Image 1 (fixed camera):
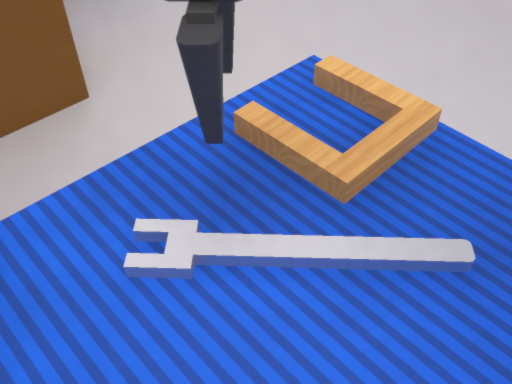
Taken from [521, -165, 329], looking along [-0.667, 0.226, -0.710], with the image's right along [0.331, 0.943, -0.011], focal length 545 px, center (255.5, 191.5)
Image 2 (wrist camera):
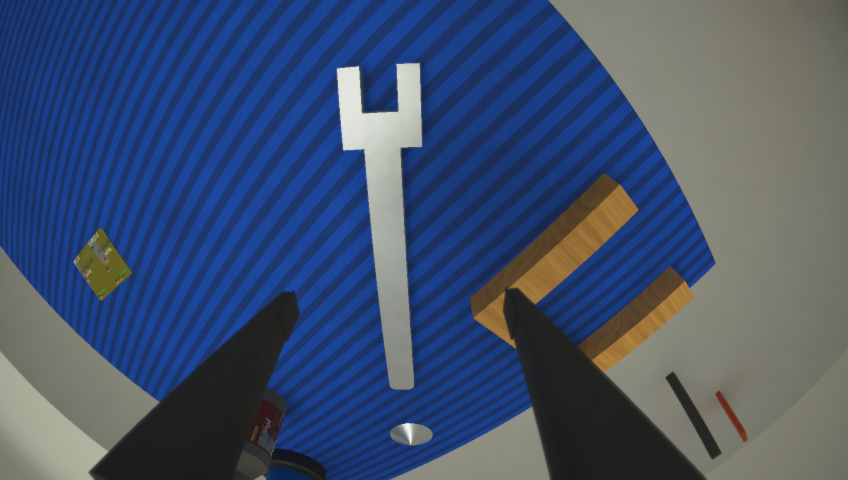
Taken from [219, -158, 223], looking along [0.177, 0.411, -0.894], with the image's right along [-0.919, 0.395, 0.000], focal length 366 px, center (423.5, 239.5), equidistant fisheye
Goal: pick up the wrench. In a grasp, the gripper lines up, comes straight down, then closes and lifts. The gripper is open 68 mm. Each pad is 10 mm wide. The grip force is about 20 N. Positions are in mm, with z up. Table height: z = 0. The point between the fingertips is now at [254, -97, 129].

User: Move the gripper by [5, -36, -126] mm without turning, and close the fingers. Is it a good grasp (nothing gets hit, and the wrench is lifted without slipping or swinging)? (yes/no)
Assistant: no

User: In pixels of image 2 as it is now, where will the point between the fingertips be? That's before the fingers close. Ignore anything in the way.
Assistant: [379, 134]

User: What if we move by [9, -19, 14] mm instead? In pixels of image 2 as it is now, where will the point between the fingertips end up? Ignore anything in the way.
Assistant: [333, 289]

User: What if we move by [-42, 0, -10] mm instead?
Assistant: [518, 241]
